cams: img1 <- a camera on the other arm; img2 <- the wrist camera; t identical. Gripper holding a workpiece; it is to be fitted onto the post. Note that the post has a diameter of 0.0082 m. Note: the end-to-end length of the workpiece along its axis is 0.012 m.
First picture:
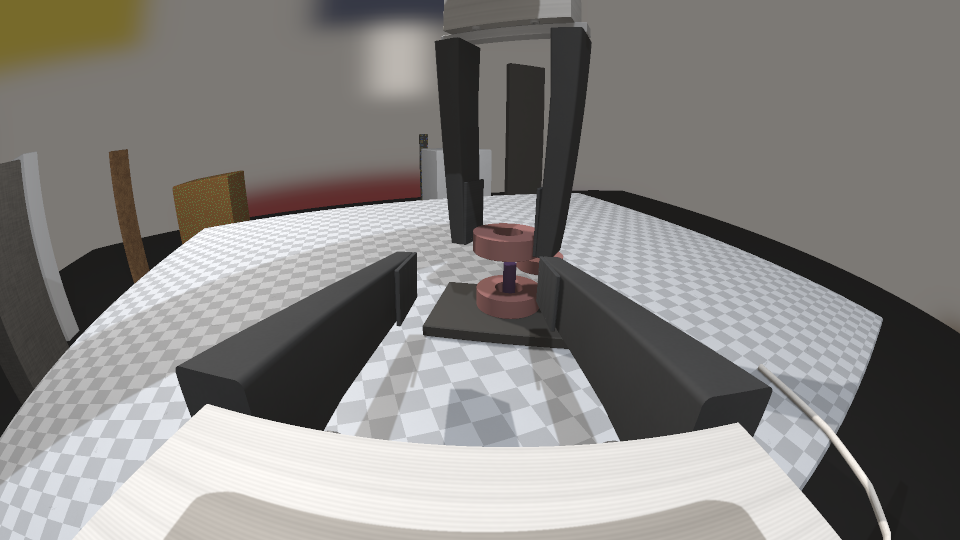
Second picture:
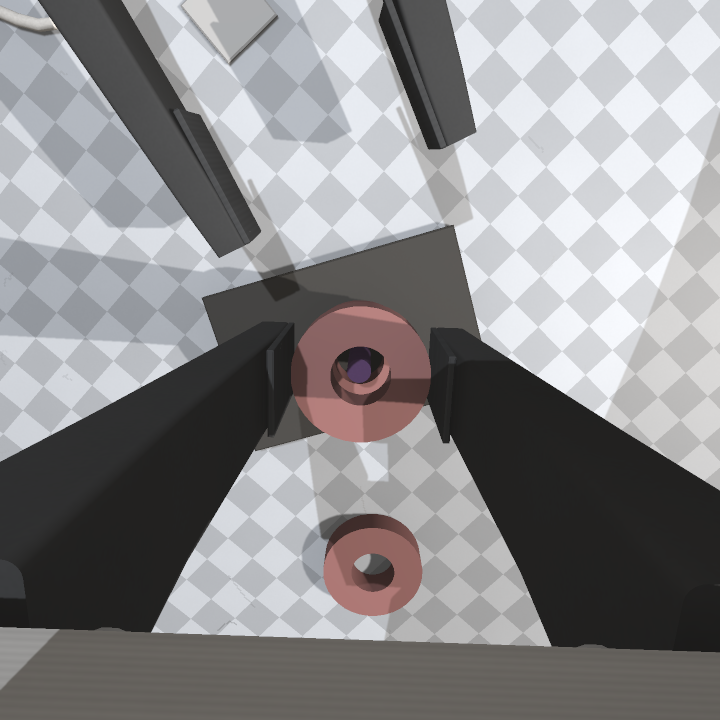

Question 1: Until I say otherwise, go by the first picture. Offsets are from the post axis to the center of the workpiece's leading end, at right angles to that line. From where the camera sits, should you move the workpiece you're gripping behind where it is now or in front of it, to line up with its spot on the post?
Behind
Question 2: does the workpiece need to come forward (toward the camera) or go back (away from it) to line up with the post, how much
back, 3.3 mm
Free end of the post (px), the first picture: (510, 263)
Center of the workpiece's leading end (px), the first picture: (507, 250)
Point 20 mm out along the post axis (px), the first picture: (511, 232)
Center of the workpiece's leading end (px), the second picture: (361, 367)
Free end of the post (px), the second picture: (359, 371)
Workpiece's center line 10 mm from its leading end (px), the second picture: (360, 374)
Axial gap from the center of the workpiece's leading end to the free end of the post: 9.7 mm
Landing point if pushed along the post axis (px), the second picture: (361, 360)
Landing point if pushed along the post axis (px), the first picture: (506, 265)
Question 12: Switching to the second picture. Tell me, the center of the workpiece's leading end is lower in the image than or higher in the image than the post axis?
Higher
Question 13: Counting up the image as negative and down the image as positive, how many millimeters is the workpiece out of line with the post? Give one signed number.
-3.8 mm
